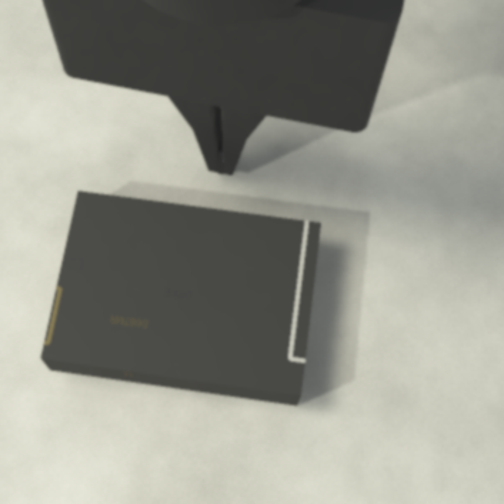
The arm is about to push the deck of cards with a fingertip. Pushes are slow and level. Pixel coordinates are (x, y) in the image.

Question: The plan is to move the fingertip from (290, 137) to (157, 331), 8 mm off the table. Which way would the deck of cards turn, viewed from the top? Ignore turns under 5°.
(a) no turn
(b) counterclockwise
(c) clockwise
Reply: a
